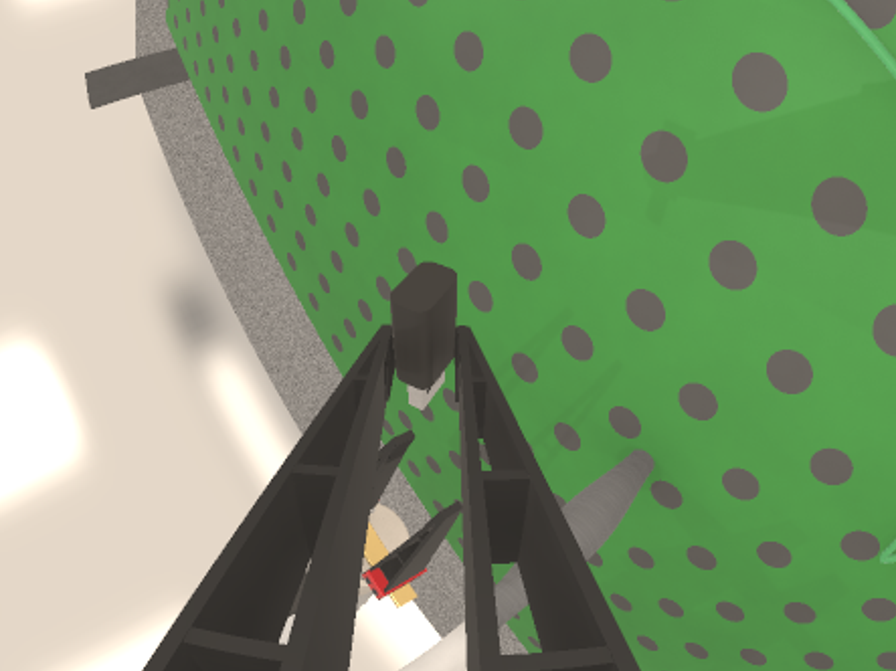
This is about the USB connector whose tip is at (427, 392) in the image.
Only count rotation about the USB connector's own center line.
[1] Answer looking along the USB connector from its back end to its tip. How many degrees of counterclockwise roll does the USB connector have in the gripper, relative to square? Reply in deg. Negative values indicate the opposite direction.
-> -29.4
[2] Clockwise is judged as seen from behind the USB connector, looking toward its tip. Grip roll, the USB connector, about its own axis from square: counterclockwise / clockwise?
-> Clockwise
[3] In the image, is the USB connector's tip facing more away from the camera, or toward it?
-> Away
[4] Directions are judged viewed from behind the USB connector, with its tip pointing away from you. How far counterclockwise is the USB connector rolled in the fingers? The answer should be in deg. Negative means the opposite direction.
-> -29.4
